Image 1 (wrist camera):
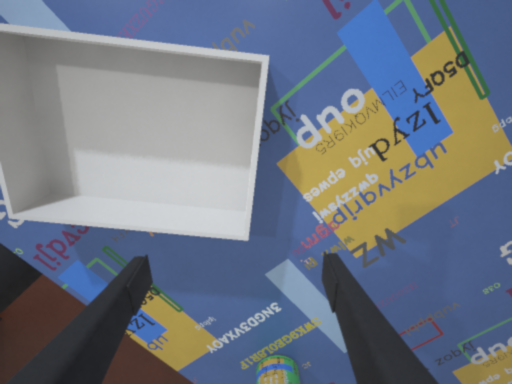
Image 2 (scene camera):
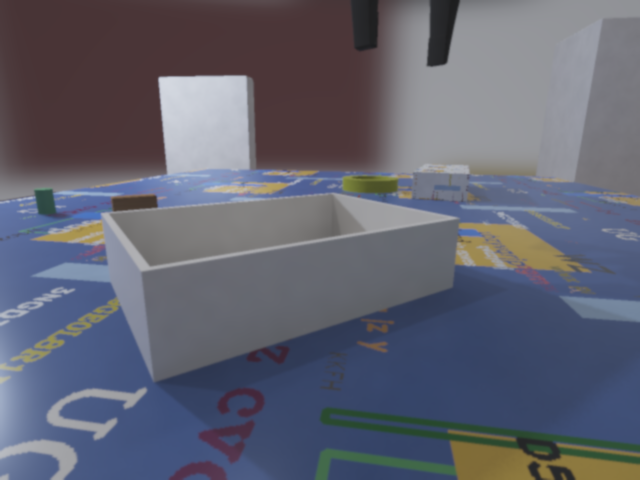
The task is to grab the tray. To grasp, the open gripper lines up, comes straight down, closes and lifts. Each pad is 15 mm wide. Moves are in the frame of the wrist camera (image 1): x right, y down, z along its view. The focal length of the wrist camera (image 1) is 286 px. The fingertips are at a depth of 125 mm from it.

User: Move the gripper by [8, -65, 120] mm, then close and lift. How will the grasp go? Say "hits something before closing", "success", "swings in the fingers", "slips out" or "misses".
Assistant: success

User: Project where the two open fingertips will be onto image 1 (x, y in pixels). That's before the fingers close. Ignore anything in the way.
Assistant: [211, 155] and [298, 153]
